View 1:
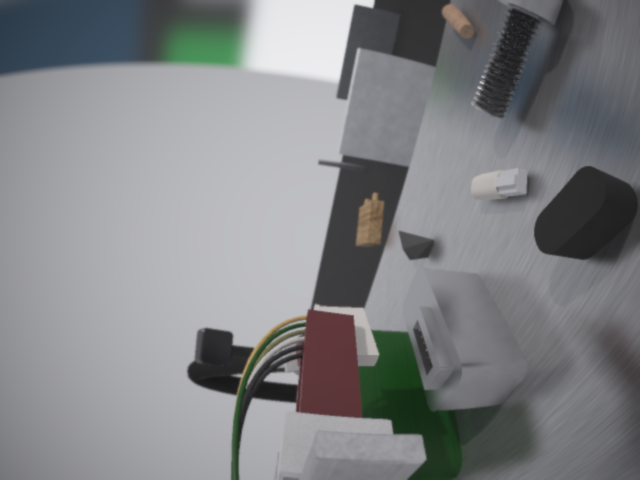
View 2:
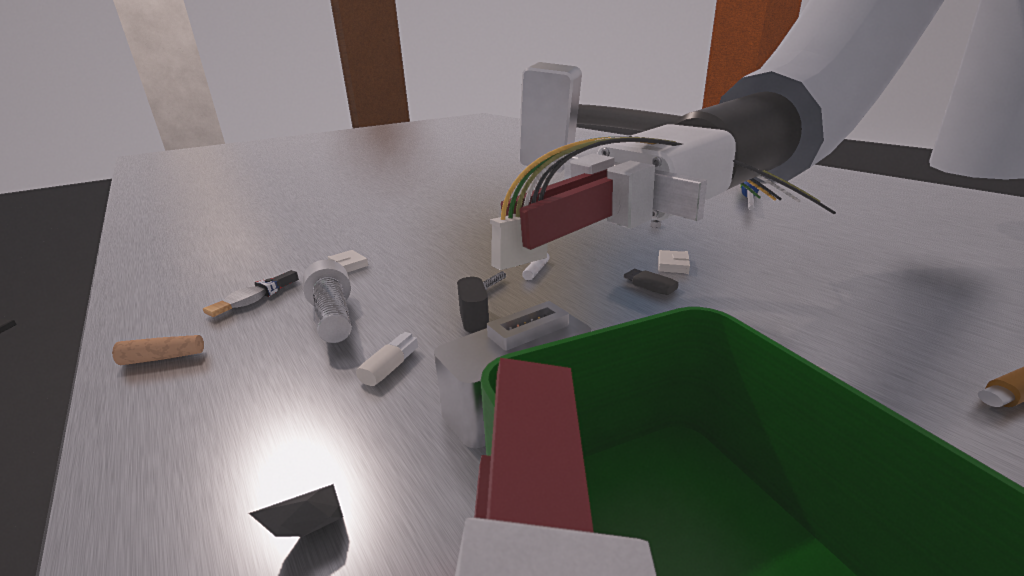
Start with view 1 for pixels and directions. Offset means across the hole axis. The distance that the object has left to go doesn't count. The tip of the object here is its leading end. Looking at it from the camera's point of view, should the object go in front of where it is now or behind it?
behind

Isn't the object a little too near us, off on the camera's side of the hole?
Yes

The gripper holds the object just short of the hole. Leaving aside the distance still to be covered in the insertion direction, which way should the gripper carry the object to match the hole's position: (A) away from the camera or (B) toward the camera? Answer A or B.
A

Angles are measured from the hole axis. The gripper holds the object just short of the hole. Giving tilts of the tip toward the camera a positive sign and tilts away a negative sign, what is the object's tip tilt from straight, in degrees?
-3°

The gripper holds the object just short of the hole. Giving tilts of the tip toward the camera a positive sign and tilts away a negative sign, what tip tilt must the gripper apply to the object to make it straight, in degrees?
+3°

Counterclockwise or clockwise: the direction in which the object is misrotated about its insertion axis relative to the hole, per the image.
counterclockwise

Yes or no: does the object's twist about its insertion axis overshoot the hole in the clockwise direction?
No

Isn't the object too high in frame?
Yes

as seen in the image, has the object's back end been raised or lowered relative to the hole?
it's been lowered.

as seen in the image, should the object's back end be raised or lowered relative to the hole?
it should be raised.

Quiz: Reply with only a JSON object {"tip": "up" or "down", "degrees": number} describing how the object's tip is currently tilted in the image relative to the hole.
{"tip": "up", "degrees": 3}
